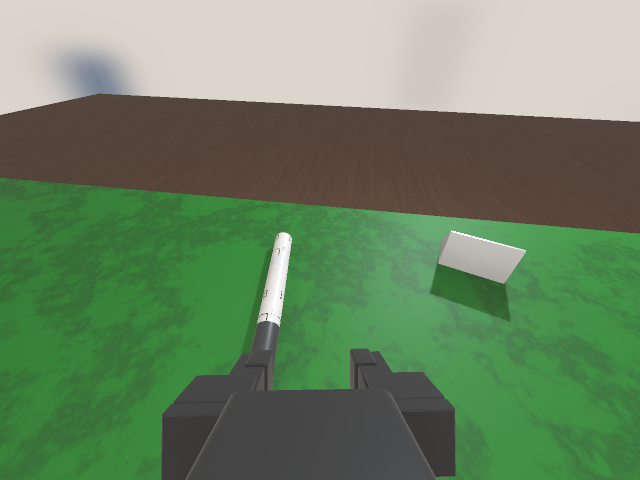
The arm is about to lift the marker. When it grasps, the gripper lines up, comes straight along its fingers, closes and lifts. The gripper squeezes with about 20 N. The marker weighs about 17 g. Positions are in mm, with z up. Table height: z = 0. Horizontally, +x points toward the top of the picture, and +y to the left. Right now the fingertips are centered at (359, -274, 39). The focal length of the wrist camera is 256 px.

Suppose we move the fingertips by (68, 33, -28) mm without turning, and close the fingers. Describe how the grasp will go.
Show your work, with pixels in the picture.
Open fingertips: (245, 295) and (295, 294)
Their height above the table: 12 mm
Way in: clear.
The fingers overlap it by 17 mm from their tips.
Width at the pads: 15 mm
Once gripped, the pads press on it head-on.
Weight: about 17 g
Center of mass: (273, 294)
The pads can hold that.
Answer: It's held firmly, and lifts cleanly.

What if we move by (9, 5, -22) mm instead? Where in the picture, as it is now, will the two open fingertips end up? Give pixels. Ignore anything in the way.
(269, 372) and (335, 371)
